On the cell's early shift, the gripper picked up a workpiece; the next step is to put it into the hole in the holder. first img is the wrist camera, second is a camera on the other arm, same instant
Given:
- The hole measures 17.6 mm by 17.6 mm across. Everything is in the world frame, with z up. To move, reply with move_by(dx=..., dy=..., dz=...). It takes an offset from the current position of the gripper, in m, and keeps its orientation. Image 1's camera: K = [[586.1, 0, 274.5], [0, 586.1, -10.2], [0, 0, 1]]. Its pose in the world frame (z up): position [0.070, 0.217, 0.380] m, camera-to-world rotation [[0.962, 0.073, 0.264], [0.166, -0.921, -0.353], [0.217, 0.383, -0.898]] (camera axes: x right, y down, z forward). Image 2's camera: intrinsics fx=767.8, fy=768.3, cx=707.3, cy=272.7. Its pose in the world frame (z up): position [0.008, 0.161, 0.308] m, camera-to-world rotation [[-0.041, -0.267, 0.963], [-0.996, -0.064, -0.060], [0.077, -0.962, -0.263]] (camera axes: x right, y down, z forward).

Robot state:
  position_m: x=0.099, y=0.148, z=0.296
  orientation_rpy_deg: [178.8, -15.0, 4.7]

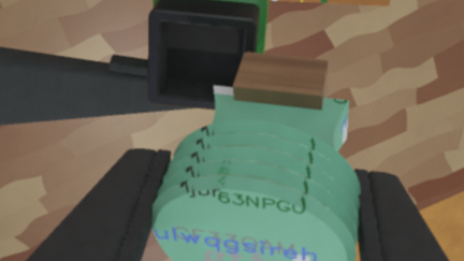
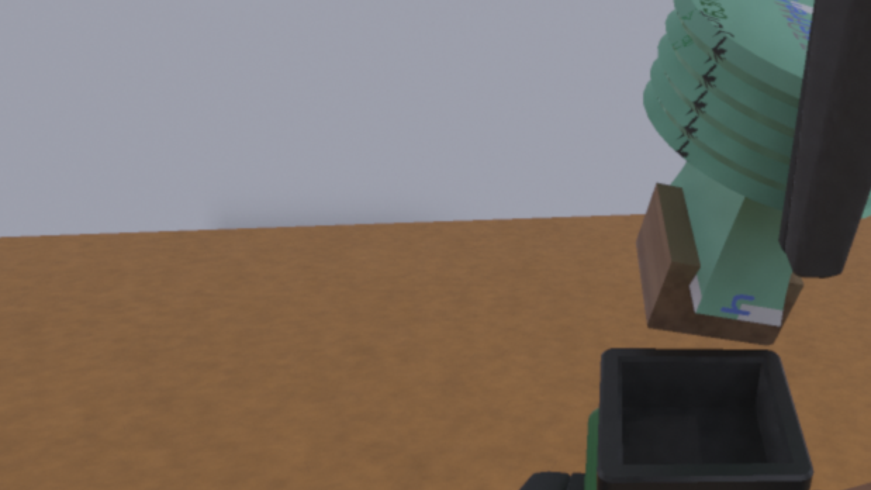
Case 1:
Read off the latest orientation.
[178.8, -15.0, 4.7]

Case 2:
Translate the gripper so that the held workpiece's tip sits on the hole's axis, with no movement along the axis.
move_by(dx=-0.018, dy=0.000, dz=-0.005)
